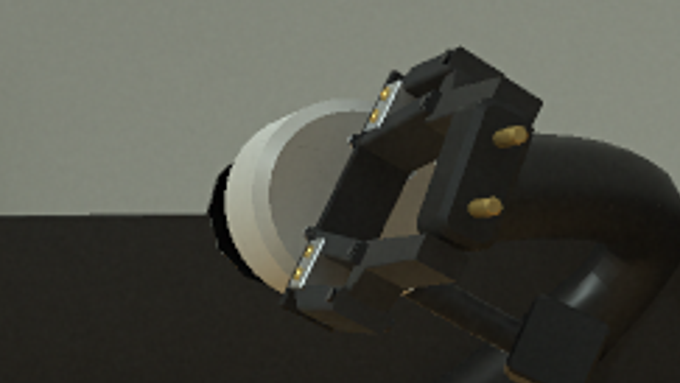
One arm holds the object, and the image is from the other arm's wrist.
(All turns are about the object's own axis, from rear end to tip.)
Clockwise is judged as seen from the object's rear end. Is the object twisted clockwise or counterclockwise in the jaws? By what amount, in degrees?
6° clockwise

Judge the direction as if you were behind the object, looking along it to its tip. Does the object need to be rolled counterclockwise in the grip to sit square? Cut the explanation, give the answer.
Yes

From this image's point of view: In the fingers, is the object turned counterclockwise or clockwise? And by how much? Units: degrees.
6° counterclockwise
